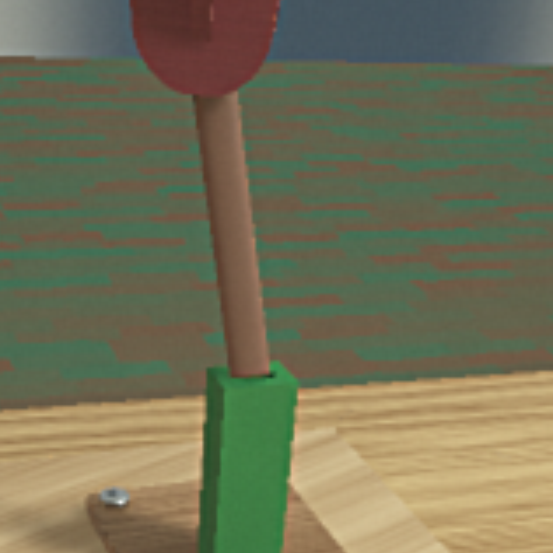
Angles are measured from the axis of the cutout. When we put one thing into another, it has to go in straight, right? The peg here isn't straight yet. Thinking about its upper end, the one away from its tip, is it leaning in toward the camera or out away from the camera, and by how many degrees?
Out away from the camera, 11.9 degrees.
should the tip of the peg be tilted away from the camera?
yes
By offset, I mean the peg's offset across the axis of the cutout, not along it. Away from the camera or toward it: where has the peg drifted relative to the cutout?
Toward it
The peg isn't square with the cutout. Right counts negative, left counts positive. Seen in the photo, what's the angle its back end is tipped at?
11.4°
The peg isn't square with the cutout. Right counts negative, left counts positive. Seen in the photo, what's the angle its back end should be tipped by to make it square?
-11.4°
